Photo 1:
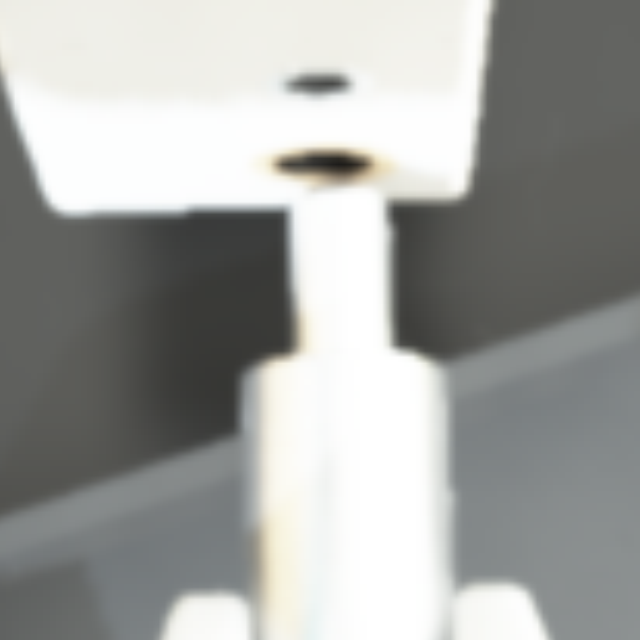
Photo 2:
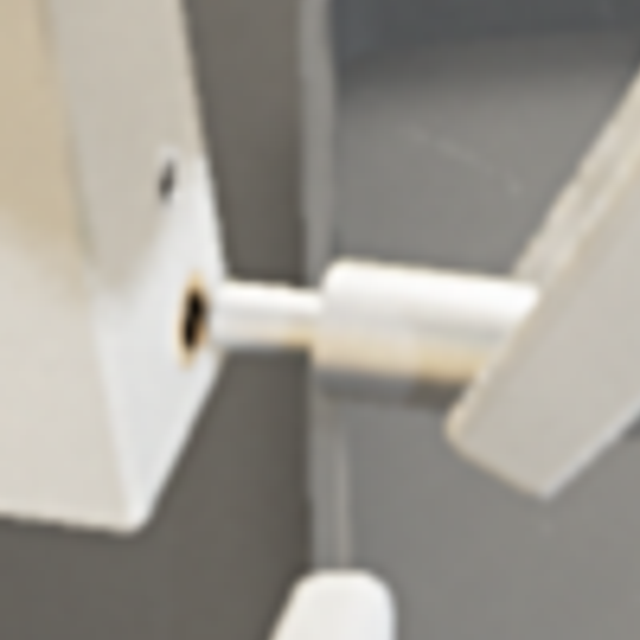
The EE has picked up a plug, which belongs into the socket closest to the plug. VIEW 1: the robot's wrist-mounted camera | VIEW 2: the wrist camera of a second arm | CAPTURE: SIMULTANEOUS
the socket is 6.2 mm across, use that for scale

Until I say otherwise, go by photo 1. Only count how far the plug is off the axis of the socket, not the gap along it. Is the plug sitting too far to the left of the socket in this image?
No

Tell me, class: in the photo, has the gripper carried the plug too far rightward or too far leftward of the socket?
It has carried it too far rightward.
